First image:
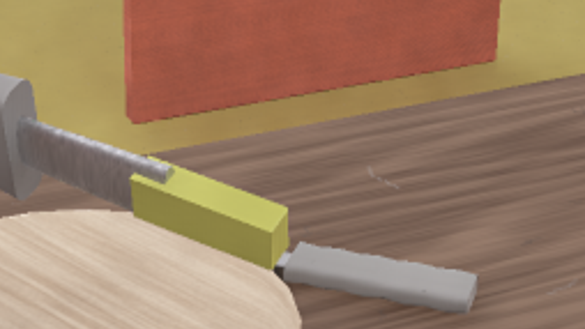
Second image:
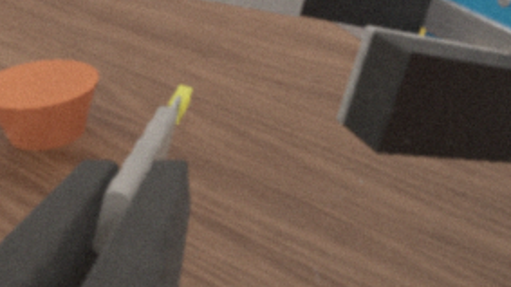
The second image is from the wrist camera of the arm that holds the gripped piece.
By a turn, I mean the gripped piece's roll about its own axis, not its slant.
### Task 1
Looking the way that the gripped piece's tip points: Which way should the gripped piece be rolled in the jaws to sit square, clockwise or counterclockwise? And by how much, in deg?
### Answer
Counterclockwise, 17°
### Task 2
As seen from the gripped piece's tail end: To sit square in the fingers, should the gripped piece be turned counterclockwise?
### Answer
Yes
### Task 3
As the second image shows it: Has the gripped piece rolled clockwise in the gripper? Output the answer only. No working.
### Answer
Yes
